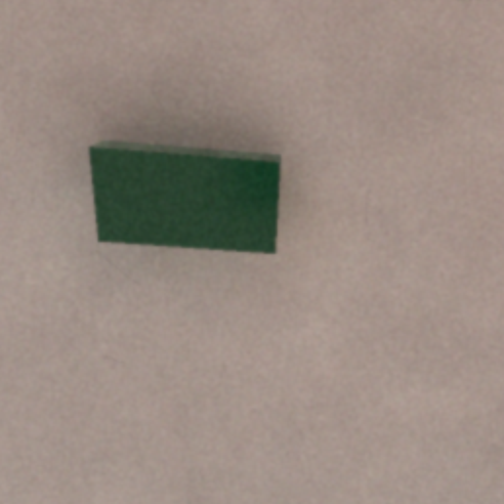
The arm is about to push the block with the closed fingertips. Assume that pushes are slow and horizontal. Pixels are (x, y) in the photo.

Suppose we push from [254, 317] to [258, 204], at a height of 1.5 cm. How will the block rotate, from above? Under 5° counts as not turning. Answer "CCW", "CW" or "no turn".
CCW

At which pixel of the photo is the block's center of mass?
[190, 197]

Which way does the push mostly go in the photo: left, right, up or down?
up
